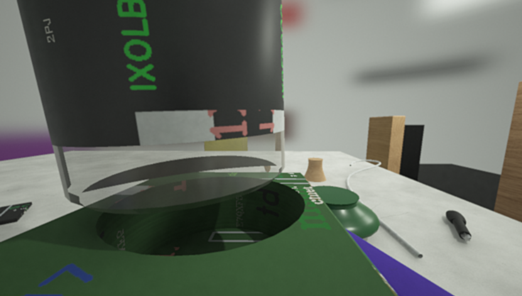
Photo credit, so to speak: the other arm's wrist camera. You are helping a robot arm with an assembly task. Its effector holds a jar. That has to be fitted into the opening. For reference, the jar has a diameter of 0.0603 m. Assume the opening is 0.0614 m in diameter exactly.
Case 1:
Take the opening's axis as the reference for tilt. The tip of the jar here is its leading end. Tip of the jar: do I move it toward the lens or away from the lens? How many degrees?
Toward the lens, 3°
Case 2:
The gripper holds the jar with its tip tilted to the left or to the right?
The tip is tilted to the right.
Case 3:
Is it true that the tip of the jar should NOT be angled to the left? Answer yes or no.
no
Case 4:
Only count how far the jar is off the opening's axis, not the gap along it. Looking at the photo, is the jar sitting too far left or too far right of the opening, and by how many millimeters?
Too far left, 6 mm
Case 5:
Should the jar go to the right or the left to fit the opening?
It should go to the right.
